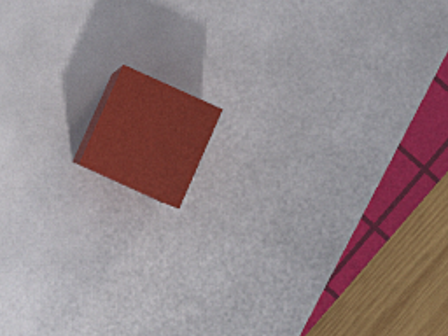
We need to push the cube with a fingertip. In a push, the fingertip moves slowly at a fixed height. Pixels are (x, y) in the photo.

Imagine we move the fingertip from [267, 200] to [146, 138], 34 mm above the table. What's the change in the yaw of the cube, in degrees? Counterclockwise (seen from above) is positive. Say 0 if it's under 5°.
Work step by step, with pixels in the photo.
In the photo, it goes mostly left.
The center of mass is at [143, 137].
The push's line passes through the center of mass.
Pushing left, through the center of mass, slides it with almost no turn.
Answer: 0
